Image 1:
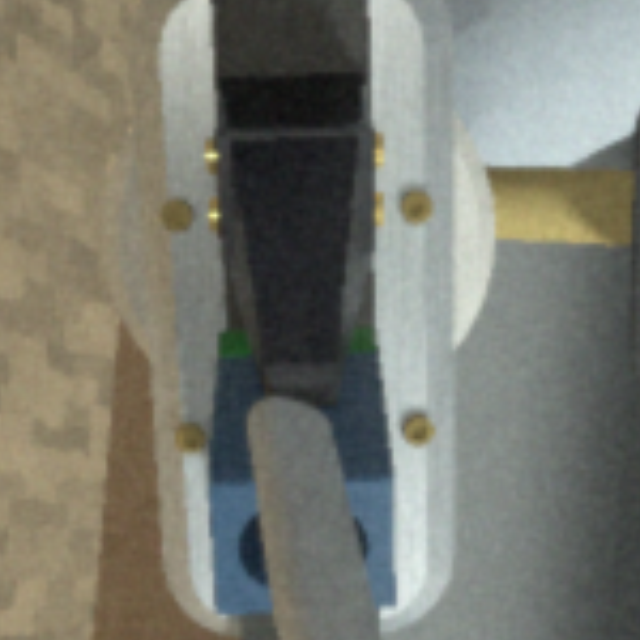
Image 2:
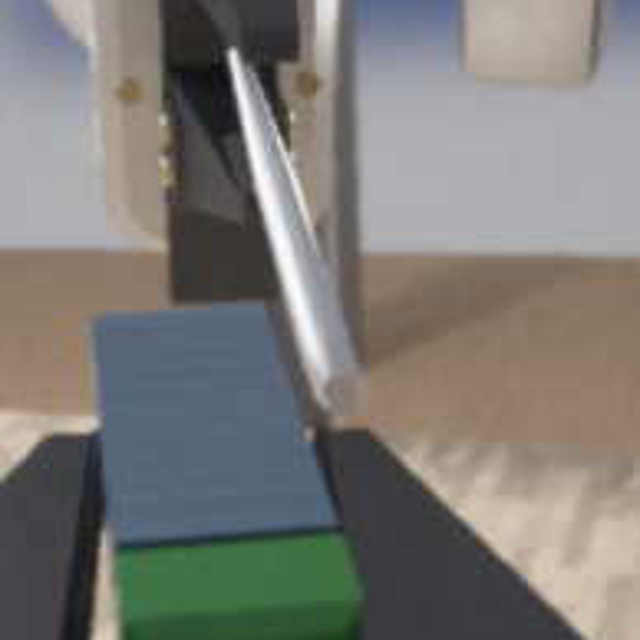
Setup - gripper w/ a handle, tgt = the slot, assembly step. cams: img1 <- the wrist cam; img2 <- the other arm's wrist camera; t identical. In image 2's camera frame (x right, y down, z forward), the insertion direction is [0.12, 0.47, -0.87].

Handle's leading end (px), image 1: [286, 412]
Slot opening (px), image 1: [303, 548]
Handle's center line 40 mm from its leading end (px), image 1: [320, 588]
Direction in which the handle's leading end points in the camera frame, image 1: [-0.08, -0.46, 0.89]
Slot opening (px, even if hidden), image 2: [179, 399]
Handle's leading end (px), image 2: [340, 397]
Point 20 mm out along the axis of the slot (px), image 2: [160, 307]
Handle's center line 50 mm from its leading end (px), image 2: [274, 177]
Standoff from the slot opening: 0 mm
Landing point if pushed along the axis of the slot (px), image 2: [341, 398]
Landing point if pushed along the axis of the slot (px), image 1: [286, 411]

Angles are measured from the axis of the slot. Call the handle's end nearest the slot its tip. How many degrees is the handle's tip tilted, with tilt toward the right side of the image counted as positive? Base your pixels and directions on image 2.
-3°

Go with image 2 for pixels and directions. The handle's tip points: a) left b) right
a

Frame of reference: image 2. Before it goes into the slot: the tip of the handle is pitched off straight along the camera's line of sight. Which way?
Away from the lens

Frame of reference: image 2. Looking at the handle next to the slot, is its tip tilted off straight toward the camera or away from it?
Its tip is tilted off away from the camera.

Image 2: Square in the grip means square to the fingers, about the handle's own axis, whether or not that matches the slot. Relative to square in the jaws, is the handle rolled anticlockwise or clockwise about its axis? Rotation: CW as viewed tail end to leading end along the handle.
Clockwise

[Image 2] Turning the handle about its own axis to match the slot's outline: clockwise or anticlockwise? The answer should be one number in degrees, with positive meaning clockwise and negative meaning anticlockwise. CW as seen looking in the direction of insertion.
-19

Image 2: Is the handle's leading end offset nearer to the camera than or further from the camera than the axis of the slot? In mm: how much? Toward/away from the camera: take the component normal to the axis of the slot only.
Further, 5 mm

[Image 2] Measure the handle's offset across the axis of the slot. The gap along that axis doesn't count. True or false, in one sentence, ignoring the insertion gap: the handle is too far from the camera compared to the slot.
True, it is too far from the camera.
